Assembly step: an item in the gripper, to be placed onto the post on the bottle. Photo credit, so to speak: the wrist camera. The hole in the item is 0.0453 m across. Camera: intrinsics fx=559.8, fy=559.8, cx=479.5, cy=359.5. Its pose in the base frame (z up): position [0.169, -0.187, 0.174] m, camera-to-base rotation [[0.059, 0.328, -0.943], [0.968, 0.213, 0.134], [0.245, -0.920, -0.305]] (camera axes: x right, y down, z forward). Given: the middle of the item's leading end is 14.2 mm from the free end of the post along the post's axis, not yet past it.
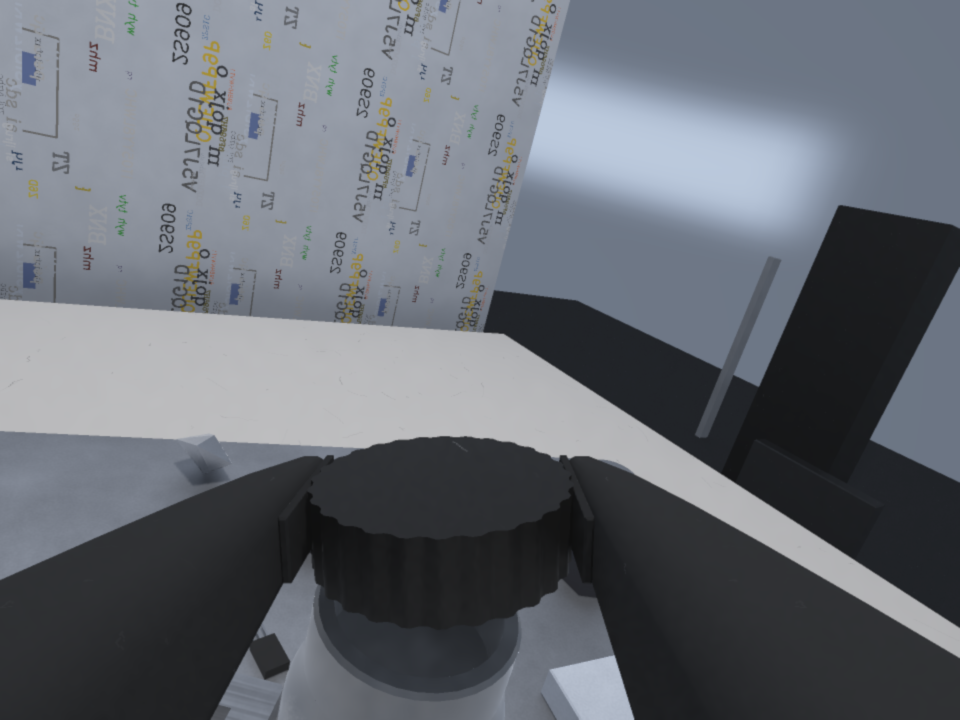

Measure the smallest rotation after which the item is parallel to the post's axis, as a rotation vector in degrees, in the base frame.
[-14, 9, 0]
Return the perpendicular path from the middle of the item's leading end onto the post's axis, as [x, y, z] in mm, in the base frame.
[0.2, -1.4, 0.0]
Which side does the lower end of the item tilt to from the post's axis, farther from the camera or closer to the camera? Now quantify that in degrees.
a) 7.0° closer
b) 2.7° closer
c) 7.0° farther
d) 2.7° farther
a
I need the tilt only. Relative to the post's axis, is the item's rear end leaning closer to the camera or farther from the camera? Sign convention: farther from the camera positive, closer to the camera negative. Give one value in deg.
7.0
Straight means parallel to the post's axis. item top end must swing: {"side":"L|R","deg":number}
{"side":"R","deg":14.8}
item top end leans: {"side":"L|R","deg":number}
{"side":"L","deg":14.8}
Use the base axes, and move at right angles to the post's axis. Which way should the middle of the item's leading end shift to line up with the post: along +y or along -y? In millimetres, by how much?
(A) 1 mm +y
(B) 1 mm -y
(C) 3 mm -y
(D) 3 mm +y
B
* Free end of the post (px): [421, 603]
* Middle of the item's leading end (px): [443, 547]
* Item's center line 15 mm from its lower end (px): [442, 476]
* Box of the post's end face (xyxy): [318, 538, 518, 693]
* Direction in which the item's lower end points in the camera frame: [0.00, 0.98, 0.18]
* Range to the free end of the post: 12.7 cm
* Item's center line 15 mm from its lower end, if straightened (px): [461, 483]
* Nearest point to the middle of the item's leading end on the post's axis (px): [436, 547]
